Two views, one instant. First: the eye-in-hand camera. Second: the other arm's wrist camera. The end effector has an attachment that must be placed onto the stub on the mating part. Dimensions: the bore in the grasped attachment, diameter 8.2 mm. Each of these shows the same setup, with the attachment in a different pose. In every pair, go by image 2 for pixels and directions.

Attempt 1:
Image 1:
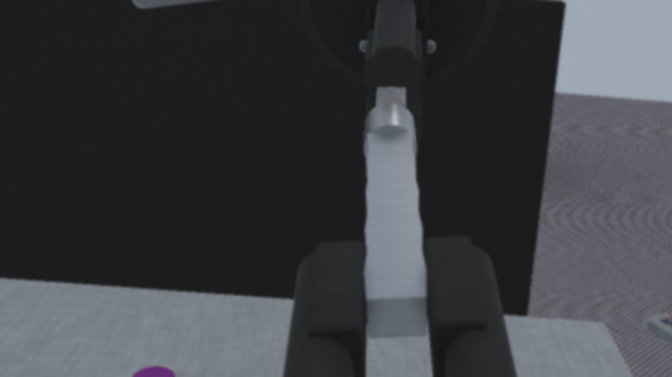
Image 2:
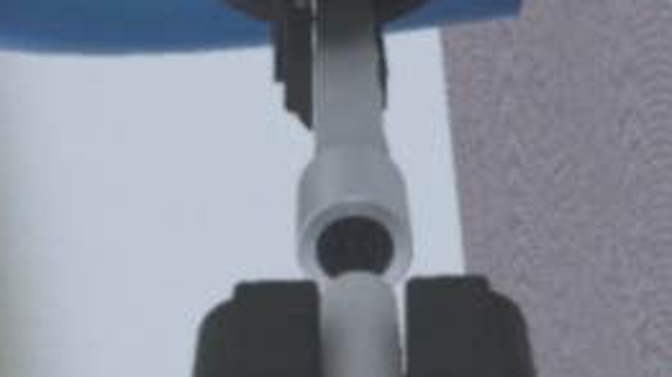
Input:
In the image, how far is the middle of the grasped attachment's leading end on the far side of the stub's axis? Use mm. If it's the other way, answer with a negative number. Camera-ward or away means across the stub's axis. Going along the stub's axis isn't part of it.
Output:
0.0

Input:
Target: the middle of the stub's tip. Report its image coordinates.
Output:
(358, 305)

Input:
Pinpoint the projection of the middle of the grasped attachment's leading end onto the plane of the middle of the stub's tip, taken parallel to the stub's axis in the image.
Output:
(358, 305)

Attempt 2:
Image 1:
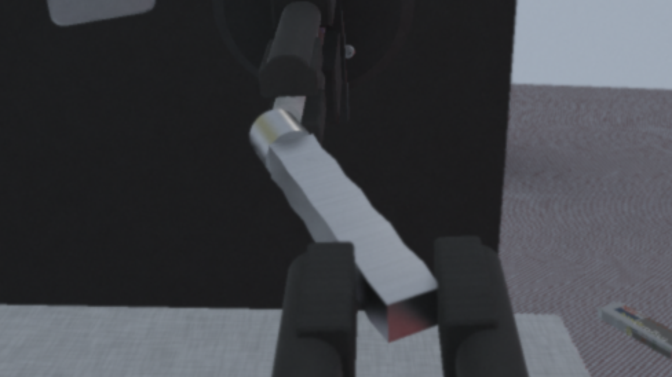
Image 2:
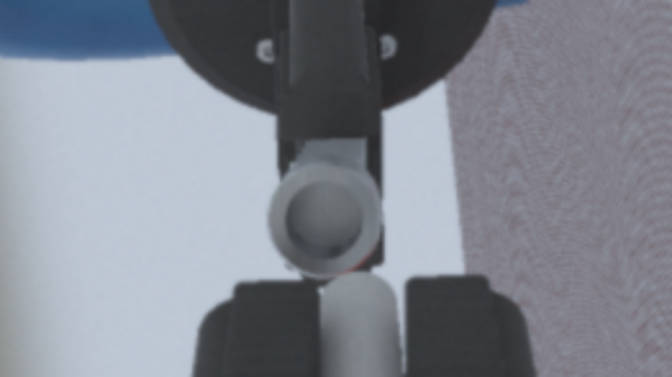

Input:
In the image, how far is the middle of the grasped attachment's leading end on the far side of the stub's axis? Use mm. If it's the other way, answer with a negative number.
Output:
-1.1

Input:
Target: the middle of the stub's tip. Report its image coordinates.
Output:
(358, 305)

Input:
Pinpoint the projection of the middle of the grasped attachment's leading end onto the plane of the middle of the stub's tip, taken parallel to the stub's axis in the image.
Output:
(326, 297)

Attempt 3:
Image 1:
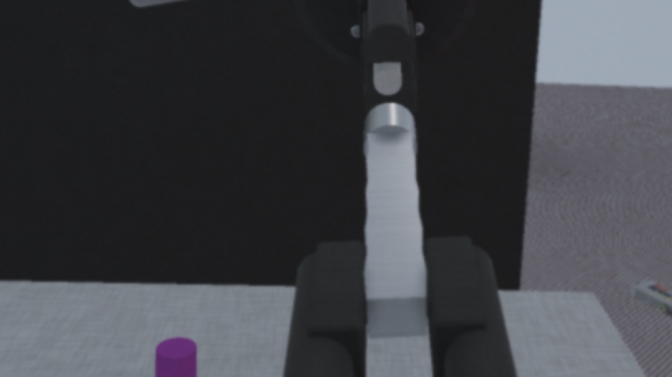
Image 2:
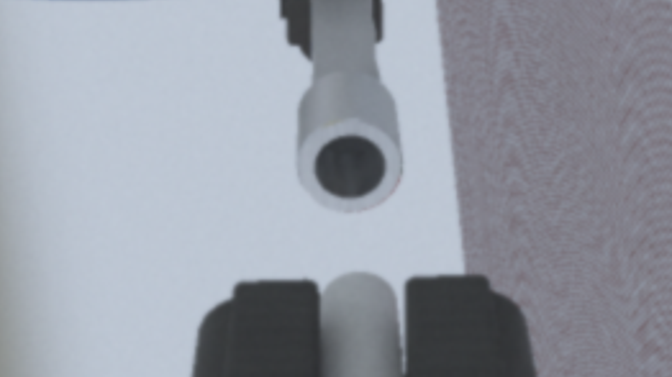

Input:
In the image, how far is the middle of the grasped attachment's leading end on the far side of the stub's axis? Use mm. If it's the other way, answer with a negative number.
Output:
0.0

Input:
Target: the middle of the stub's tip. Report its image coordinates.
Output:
(358, 305)

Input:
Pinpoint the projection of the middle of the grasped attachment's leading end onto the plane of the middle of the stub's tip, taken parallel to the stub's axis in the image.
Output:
(358, 305)

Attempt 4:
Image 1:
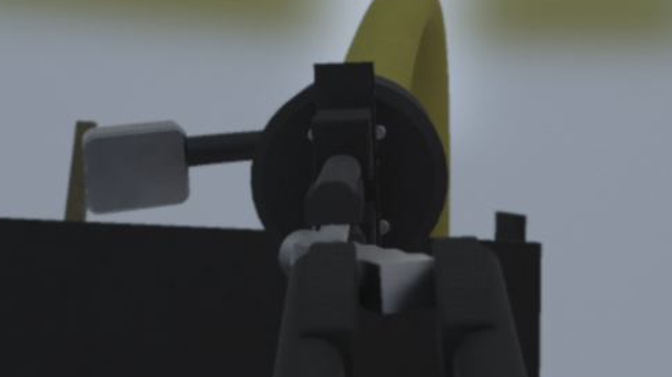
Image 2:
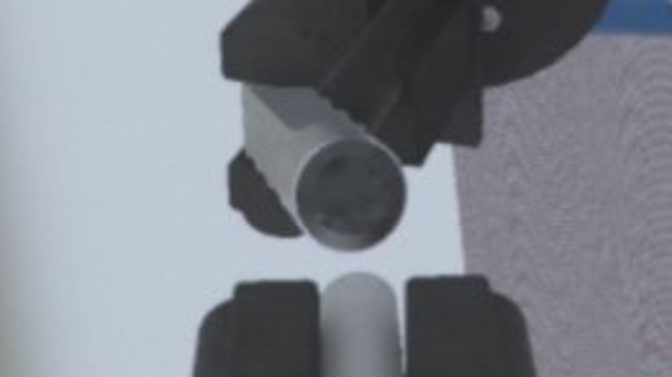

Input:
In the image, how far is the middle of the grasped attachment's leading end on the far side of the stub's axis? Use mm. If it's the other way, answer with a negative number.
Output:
-5.7

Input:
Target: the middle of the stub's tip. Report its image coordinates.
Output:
(358, 305)

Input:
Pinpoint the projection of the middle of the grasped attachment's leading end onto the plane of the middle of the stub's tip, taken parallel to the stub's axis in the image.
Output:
(354, 253)

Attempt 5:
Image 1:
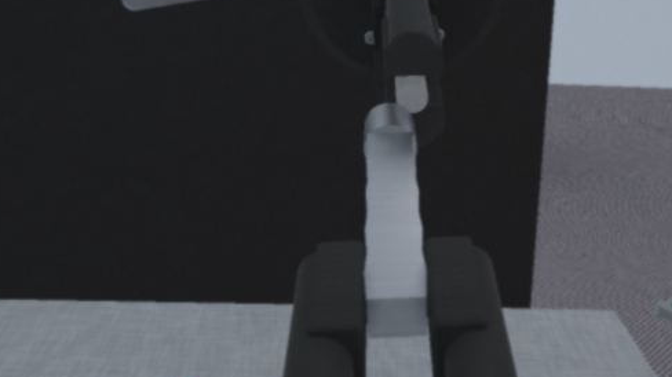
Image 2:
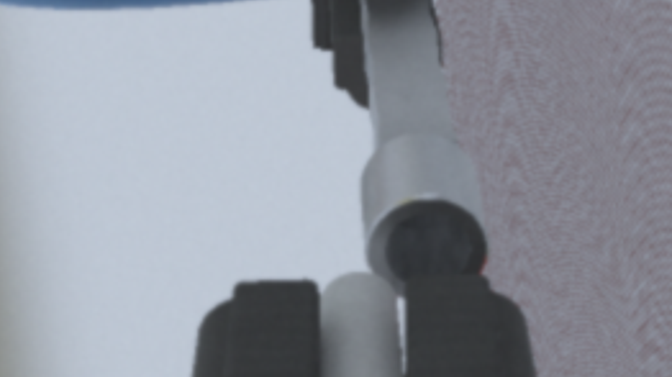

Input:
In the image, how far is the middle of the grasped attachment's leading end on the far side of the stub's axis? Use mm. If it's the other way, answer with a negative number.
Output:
-5.2

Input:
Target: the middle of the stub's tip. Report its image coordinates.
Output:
(358, 305)

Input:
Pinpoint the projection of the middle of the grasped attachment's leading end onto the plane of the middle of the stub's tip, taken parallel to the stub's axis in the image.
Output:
(427, 251)

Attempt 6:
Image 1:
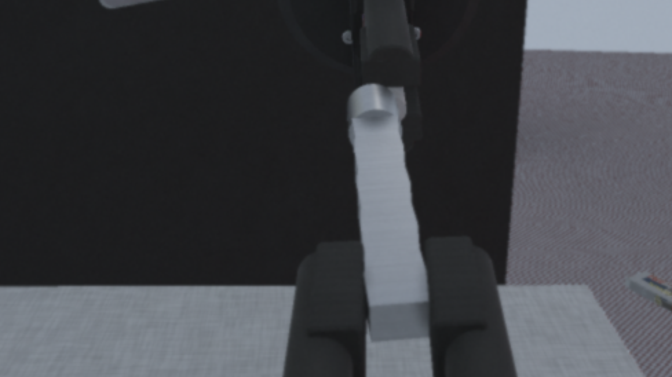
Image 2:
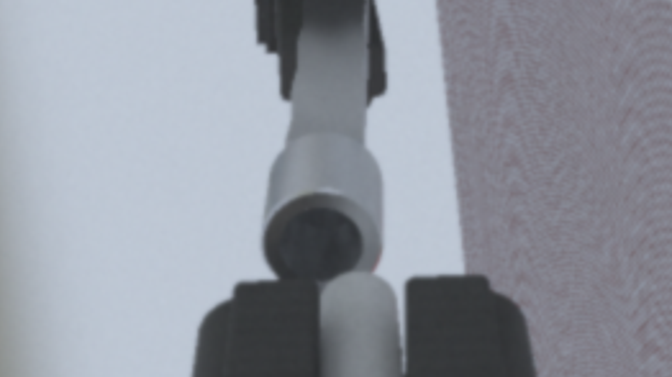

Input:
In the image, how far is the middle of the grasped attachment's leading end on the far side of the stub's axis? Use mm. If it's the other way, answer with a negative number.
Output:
-4.6

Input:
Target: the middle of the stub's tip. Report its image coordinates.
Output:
(358, 305)

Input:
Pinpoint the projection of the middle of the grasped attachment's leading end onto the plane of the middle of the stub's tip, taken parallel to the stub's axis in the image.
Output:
(322, 265)
